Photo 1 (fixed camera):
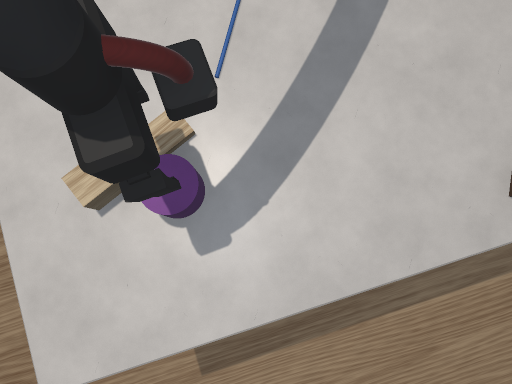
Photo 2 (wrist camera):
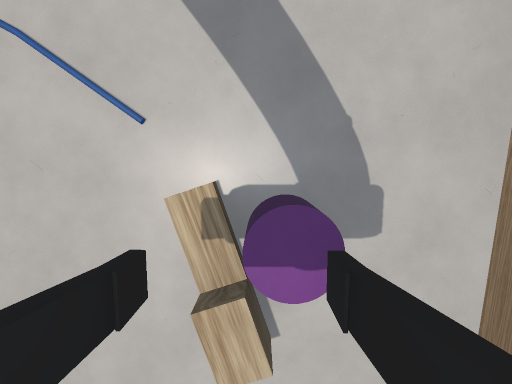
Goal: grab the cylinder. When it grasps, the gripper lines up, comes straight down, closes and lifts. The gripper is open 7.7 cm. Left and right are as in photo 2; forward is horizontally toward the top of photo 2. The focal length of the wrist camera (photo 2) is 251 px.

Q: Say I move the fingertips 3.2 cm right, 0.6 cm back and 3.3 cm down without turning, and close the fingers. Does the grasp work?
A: No.
